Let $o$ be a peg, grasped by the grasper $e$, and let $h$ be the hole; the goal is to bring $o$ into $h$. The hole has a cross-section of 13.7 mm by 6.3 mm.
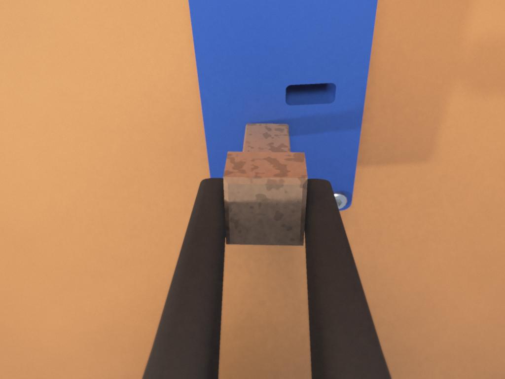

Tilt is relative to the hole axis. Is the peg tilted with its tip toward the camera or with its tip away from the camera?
It's tilted 10° with its tip away from the camera.

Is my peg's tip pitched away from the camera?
Yes.

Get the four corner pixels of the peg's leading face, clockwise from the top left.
(245, 123), (288, 123), (288, 139), (245, 139)

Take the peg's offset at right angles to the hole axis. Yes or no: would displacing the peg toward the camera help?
Yes

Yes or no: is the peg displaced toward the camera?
No

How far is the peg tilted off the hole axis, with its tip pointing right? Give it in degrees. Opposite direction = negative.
2

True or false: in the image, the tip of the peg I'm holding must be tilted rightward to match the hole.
False

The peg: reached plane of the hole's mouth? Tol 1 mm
yes

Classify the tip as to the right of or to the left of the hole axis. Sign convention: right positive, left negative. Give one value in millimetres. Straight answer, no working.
-13.6

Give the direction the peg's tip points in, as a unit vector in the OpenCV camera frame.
[0.04, -0.51, 0.86]

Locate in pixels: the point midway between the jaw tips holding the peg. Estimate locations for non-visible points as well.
(265, 185)

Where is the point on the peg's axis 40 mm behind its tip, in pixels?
(265, 207)

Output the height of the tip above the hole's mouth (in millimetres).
0.9 mm

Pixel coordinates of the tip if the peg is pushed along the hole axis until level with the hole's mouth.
(266, 129)

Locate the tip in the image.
(267, 131)

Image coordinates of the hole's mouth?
(310, 94)

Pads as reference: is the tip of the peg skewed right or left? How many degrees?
right, 1°

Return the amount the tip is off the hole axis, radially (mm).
16.3 mm
